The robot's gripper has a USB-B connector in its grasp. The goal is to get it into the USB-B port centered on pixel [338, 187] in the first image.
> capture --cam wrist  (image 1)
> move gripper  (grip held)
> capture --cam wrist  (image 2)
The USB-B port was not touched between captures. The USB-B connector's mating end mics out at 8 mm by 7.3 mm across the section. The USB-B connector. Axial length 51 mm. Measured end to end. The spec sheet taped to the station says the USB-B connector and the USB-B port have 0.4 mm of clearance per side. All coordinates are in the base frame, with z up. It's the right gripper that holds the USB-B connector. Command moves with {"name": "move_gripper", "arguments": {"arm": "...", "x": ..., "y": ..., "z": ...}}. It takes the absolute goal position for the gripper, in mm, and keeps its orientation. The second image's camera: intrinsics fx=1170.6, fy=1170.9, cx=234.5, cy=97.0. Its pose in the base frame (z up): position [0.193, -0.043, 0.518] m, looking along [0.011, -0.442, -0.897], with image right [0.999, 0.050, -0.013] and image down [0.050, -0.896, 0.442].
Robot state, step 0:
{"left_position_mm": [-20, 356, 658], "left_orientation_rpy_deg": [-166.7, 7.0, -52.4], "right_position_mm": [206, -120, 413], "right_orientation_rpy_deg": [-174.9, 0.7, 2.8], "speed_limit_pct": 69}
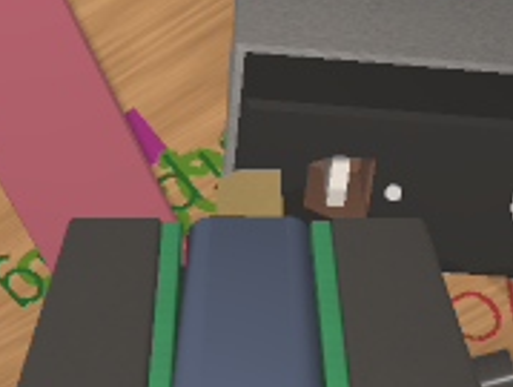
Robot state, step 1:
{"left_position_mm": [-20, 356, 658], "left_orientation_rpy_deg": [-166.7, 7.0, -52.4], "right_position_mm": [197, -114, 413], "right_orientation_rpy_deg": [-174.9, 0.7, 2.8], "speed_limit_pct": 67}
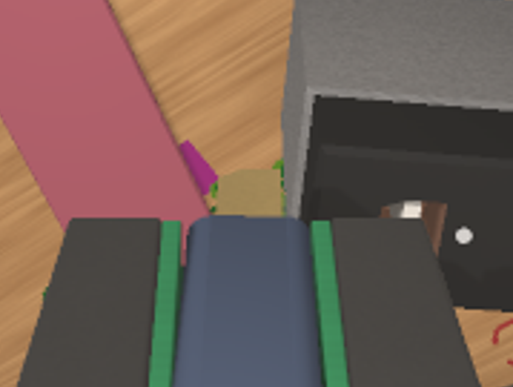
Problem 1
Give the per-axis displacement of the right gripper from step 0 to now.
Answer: [-9, 6, 0]

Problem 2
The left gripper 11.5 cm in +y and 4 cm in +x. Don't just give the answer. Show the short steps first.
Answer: Now at [-20, 356, 658]
Move by [40, 115, 0]
x: -20 + 40 = 20
y: 356 + 115 = 471
z: 658 + 0 = 658
Final answer: {"name": "move_gripper", "arguments": {"arm": "left", "x": 20, "y": 471, "z": 658}}

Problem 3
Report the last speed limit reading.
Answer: 67%
